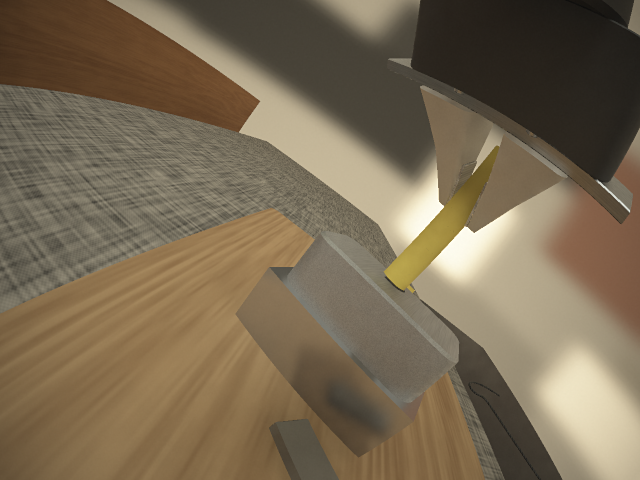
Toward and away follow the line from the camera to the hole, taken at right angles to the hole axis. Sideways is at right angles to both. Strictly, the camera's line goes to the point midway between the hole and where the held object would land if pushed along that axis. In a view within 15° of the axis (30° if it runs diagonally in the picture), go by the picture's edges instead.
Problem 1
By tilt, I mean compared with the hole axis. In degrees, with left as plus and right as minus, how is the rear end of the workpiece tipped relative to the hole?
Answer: -3°
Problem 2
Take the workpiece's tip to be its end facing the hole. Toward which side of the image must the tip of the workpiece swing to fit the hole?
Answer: Right
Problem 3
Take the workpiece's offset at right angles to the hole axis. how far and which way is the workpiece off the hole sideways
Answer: 1.1 mm left
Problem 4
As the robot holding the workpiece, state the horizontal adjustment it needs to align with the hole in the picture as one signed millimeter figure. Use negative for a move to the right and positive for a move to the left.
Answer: -1.1 mm
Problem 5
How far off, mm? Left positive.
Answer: 1.1 mm
